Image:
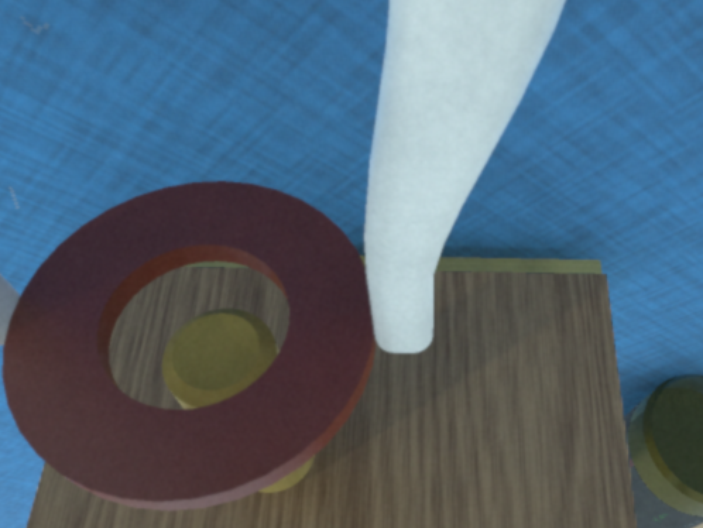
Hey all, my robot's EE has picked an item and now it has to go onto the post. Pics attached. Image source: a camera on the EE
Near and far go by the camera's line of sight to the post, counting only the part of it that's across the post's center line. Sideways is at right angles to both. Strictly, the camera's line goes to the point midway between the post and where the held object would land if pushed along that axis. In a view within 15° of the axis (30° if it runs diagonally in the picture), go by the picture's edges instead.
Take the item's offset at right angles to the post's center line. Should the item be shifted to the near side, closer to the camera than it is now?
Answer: Yes
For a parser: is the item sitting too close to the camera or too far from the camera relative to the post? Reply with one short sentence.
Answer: It is too far from the camera.
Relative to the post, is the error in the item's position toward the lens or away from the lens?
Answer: Away from the lens
